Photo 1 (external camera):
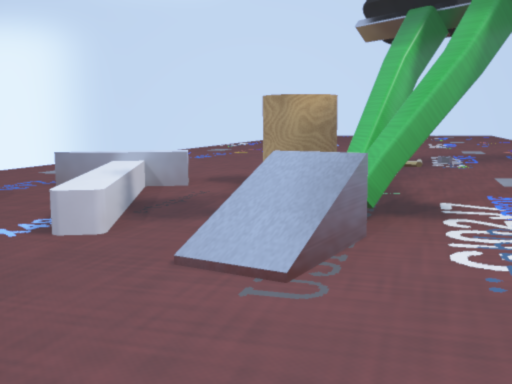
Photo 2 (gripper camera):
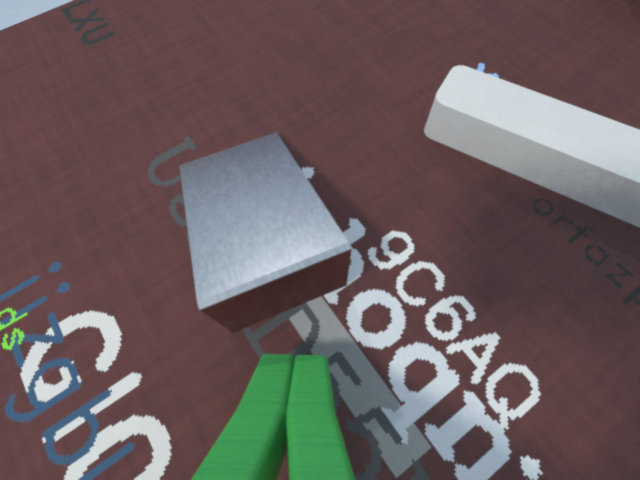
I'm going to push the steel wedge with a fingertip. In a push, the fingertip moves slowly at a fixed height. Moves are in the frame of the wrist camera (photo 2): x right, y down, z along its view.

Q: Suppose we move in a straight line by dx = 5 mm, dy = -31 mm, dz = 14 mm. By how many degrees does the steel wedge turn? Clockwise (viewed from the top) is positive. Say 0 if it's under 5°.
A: -14
